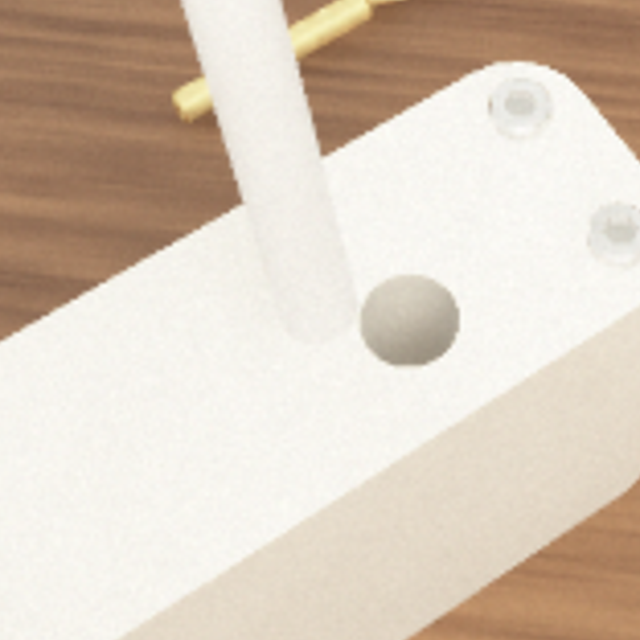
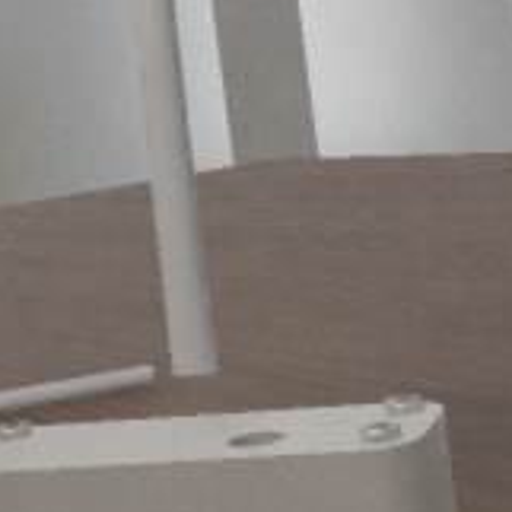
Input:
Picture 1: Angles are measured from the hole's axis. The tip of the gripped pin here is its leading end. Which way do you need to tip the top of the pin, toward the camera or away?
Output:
toward
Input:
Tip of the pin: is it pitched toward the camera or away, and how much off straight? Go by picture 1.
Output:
Toward, 6°
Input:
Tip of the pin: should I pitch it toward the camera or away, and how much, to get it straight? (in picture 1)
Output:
Away, 6°
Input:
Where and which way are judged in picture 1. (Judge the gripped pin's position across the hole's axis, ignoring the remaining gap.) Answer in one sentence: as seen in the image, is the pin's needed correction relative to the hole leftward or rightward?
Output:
Its needed correction is rightward.
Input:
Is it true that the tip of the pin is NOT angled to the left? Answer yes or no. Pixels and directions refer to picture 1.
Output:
yes
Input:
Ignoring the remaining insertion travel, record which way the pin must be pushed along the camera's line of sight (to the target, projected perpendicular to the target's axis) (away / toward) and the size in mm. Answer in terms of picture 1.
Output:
Away, 3 mm
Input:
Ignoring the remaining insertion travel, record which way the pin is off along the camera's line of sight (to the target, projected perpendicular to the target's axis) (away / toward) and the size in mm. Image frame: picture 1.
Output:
Toward, 3 mm
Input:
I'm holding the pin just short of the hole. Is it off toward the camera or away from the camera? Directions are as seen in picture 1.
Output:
It's off toward the camera.
